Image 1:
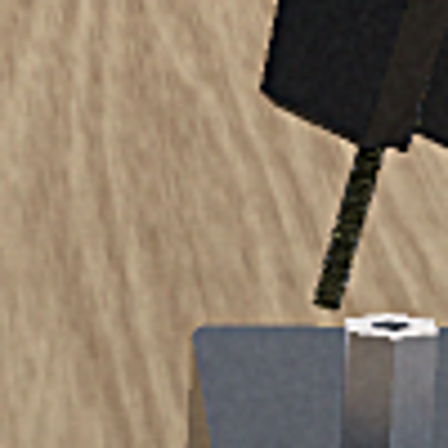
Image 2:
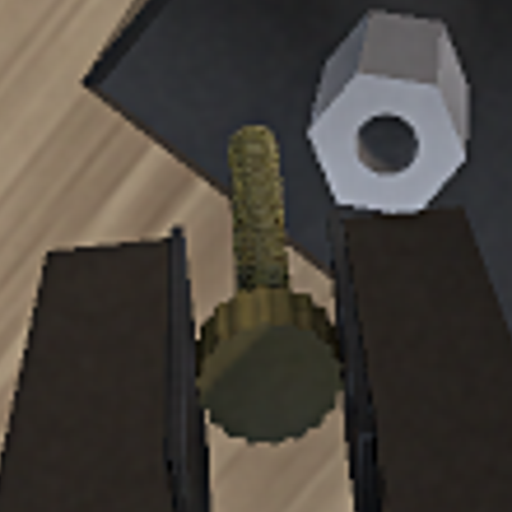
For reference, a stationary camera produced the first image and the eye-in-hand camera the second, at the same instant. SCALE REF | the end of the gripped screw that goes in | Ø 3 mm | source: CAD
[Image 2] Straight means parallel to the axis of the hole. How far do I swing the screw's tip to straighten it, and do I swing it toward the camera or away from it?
8°, away from the camera
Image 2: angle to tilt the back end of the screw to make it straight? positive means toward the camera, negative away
+8°
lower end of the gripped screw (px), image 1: [326, 306]
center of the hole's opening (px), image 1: [391, 325]
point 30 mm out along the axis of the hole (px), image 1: [405, 18]
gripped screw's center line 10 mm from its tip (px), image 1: [354, 206]
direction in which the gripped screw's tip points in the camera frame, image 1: [-0.28, 0.96, 0.03]
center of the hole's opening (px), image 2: [386, 145]
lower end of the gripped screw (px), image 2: [252, 145]
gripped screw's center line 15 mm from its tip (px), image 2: [263, 294]
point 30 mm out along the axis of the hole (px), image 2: [352, 385]
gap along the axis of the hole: 2.8 mm
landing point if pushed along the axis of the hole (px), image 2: [258, 128]
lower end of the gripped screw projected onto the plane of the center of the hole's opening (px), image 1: [324, 335]
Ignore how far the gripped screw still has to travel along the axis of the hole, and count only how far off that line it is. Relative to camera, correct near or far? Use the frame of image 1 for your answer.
Far
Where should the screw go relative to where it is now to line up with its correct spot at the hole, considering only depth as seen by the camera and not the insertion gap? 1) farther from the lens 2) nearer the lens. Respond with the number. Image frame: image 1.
1
